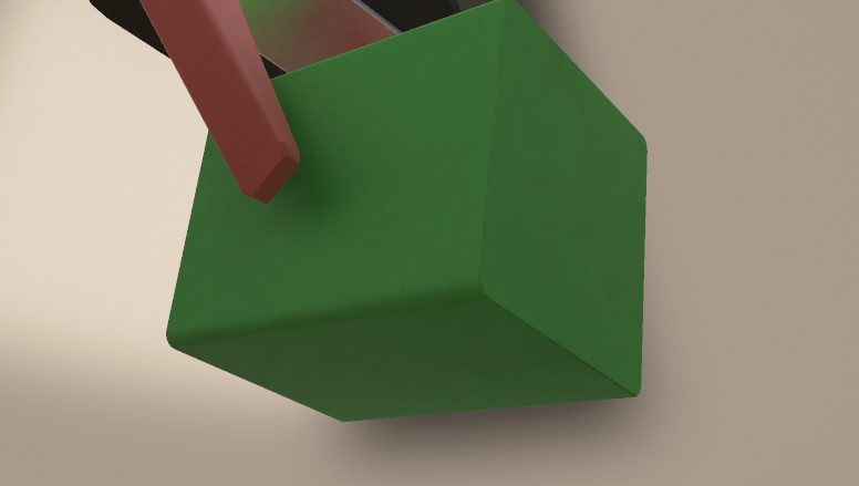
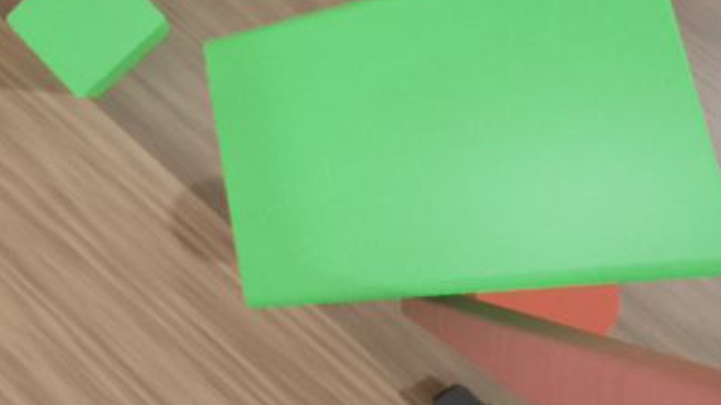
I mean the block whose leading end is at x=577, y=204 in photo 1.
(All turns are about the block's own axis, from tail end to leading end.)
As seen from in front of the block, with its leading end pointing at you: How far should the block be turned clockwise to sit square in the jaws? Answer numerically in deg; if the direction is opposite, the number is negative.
6
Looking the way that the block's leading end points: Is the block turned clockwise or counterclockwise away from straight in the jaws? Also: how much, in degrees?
6 deg clockwise
